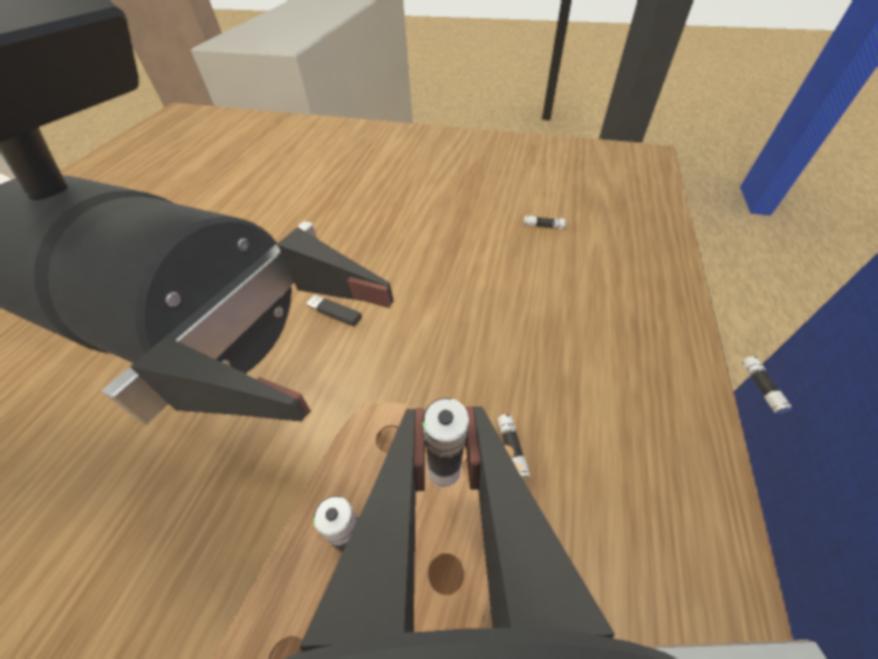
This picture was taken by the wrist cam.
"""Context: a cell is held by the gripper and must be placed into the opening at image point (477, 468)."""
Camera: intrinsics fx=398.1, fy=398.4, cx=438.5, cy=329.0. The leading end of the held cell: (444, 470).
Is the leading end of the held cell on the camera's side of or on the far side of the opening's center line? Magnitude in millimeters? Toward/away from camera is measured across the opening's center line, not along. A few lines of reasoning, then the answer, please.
Tip at (444, 470), opening at (477, 468)
Gap along the axis ≈ 11.9 mm
Pushed straight in, it lands at (444, 483)
Its miss has a component of 17.1 px towards the camera
Scale that way ≈ 2.88 px/mm
Offset = 17.1 / 2.88 = 5.9 mm
Final answer: 5.9 mm to the camera's side

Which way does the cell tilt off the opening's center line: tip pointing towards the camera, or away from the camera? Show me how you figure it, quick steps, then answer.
Tip at (444, 470)
30 mm back along its center line: (445, 439)
If it were straight, that would be at (442, 428)
The difference has a component of 9.9 px towards the camera
At about 3.58 px/mm, that's 9.9 / 3.58 = 2.8 mm
Its rear end leans asin(2.8 / 30) = 5° that way, so its tip points away from the camera
Final answer: away

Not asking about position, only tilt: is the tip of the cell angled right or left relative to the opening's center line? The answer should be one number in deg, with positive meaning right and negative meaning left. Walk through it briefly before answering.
Tip at (444, 470)
30 mm back along its center line: (445, 439)
If it were straight, that would be at (442, 428)
The difference has a component of 3.6 px right
At about 3.82 px/mm, that's 3.6 / 3.82 = 0.9 mm
Its rear end leans asin(0.9 / 30) = 2° that way, so its tip points left
Final answer: -2
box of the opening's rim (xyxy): [462, 453, 493, 484]
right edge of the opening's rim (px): (493, 469)
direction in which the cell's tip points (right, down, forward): [0.00, 0.56, 0.83]
